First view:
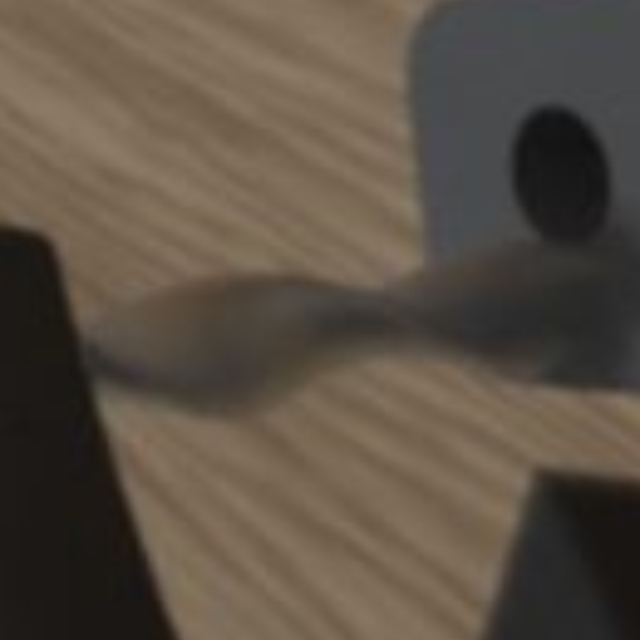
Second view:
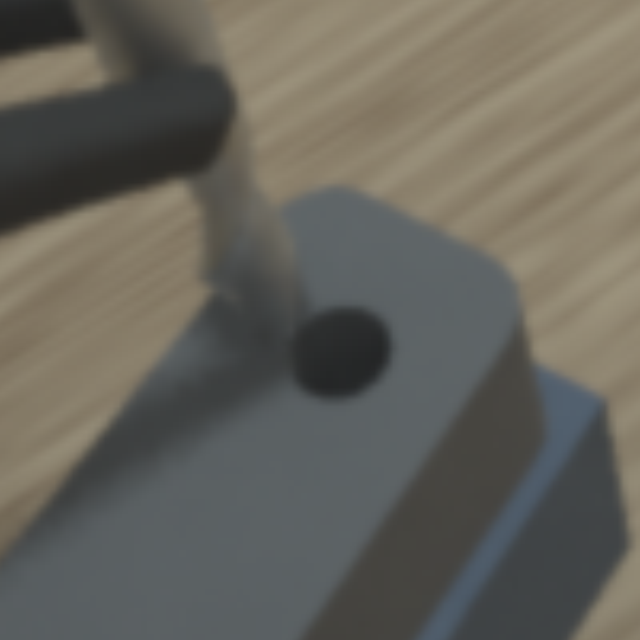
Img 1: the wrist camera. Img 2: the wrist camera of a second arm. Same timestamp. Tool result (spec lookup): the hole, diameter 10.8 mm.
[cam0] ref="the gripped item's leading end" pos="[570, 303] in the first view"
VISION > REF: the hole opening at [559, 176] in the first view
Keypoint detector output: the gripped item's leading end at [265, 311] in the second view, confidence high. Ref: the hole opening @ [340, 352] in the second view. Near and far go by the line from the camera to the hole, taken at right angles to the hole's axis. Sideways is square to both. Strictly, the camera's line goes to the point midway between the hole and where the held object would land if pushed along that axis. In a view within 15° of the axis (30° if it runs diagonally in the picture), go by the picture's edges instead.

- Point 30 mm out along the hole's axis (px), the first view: [223, 227]
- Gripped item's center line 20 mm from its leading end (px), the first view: [360, 331]
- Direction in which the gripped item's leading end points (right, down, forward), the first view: [0.89, -0.05, 0.46]
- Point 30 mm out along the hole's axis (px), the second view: [289, 199]
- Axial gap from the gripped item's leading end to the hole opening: 0.5 mm
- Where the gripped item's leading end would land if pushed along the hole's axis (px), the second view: [266, 314]
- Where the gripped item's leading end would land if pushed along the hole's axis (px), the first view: [575, 302]
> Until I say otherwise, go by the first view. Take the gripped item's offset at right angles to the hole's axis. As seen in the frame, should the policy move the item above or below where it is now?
Above
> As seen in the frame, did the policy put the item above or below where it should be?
Below
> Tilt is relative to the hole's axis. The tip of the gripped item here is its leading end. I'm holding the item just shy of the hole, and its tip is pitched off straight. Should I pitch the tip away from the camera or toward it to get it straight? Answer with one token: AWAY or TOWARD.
TOWARD
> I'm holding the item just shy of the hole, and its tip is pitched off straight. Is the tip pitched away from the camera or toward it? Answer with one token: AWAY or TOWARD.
AWAY
